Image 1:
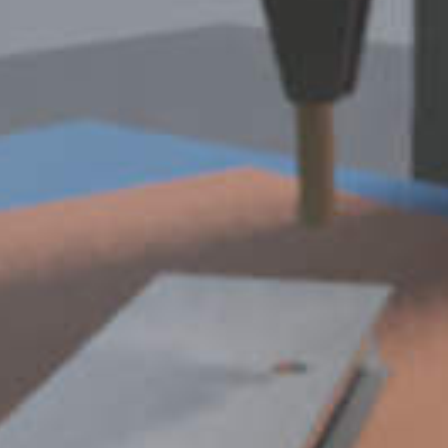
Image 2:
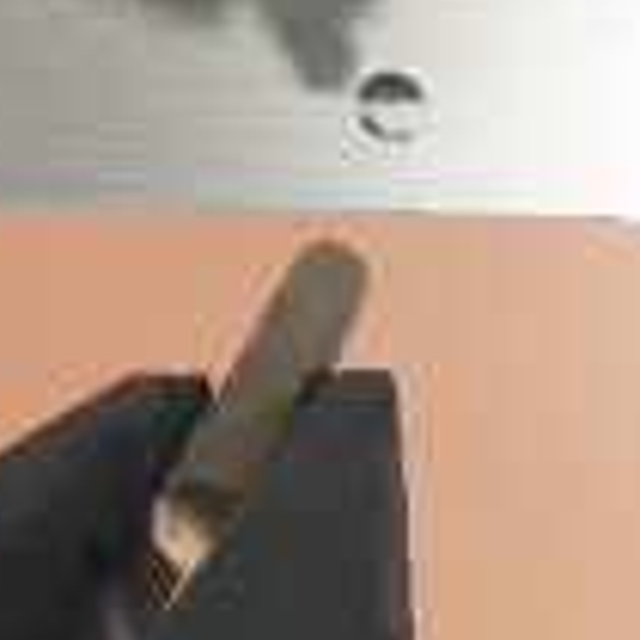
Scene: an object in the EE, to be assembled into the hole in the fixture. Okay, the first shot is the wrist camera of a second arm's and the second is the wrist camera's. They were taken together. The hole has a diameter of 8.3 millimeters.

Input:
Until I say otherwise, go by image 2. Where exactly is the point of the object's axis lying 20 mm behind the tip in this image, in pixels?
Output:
x=280, y=376

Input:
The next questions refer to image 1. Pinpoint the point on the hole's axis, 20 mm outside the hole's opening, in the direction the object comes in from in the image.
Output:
x=287, y=279

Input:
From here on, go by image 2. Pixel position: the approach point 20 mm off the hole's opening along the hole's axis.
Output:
x=340, y=171

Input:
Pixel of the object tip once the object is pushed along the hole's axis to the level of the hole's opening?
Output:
x=410, y=161

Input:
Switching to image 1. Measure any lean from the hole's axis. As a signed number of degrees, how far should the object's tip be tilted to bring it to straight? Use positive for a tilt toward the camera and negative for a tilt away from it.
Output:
-5°

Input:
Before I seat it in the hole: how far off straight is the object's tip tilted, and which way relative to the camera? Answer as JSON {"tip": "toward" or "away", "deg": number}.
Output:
{"tip": "toward", "deg": 5}

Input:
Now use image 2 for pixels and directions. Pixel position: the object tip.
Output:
x=329, y=280

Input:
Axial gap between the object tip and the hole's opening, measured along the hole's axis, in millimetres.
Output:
31.7 mm

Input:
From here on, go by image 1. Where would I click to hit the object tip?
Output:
x=317, y=225

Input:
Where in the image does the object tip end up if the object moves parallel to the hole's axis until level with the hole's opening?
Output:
x=319, y=367

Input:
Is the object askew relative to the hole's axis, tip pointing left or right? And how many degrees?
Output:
0 degrees

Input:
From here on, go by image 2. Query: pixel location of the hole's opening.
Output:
x=391, y=107

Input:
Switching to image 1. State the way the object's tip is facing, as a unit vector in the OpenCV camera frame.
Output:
[0.01, 0.92, 0.38]

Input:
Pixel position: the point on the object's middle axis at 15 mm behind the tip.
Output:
x=315, y=152

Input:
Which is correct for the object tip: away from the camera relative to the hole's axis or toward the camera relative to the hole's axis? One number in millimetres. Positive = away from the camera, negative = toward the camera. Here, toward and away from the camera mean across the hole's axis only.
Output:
0.4

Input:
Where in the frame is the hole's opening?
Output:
x=289, y=368

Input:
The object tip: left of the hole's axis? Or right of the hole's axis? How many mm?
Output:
6.7 mm right
